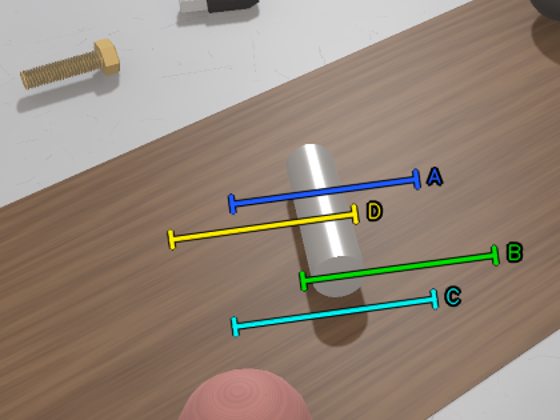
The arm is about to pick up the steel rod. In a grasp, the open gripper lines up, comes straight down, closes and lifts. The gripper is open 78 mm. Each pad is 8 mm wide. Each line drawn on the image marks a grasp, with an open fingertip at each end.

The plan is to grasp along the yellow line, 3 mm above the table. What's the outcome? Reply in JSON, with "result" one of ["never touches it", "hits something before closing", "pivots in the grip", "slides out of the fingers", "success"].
{"result": "success"}
